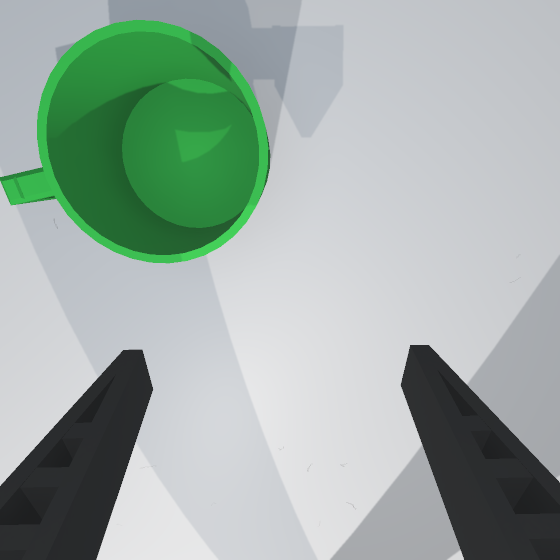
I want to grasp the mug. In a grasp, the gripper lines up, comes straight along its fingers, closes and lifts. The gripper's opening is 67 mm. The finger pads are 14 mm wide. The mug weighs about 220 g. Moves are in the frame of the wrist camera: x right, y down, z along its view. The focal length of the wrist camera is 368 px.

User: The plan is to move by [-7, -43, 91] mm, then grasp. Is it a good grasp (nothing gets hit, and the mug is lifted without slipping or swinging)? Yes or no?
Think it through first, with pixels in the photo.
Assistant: Open fingertips: [199, 241] and [331, 240]
Their height above the table: 42 mm
Way in: a finger hits the mug at [173, 261].
Answer: No

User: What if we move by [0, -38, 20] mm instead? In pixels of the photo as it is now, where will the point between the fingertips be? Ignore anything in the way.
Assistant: [277, 233]

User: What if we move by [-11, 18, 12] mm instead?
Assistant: [239, 419]

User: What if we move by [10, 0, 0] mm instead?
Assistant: [317, 368]

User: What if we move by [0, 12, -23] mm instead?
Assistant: [276, 455]

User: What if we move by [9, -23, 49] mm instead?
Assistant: [302, 278]

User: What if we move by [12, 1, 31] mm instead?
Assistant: [313, 348]

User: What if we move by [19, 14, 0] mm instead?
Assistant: [350, 420]

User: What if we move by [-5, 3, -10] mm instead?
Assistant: [255, 390]
